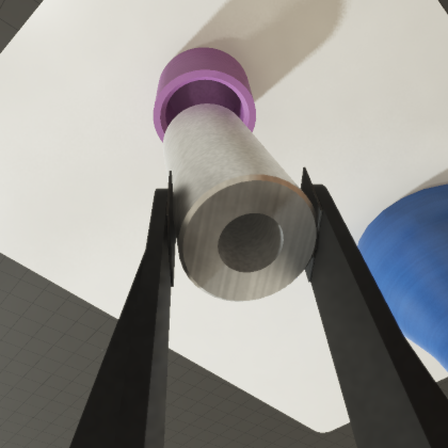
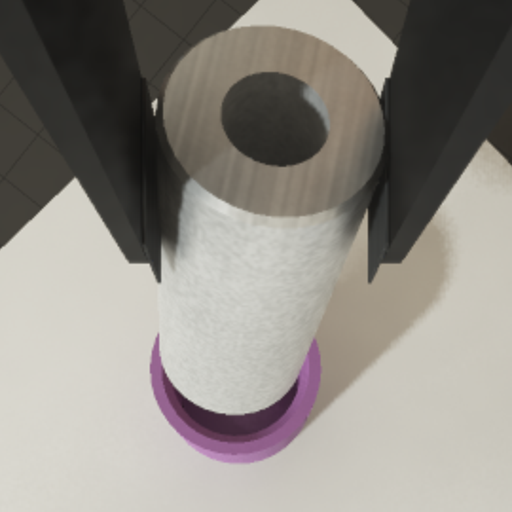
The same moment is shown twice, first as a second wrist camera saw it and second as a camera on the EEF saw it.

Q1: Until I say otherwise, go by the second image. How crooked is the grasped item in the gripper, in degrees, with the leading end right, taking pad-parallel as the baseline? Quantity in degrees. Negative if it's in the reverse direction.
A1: -7
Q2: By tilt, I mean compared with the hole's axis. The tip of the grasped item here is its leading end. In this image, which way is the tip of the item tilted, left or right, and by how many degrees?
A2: Left, 7 degrees
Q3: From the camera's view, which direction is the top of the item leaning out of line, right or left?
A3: Right
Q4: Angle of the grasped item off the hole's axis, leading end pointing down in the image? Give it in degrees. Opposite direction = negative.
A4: +13
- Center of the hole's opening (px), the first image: (204, 118)
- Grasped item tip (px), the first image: (206, 145)
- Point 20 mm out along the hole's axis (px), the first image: (205, 144)
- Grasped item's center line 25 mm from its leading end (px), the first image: (218, 171)
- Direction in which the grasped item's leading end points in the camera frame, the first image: [-0.15, -0.30, 0.94]
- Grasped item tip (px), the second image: (232, 346)
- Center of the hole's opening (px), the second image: (235, 369)
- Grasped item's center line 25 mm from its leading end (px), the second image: (243, 284)
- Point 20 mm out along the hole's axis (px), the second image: (232, 349)
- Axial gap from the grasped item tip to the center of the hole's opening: 22 mm
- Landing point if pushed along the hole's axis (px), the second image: (235, 367)
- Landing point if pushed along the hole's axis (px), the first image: (204, 117)
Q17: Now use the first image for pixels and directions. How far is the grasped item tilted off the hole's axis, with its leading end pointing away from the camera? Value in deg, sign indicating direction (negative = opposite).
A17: +13
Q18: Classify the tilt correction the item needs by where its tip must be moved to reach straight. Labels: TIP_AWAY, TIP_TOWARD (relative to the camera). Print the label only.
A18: TIP_TOWARD
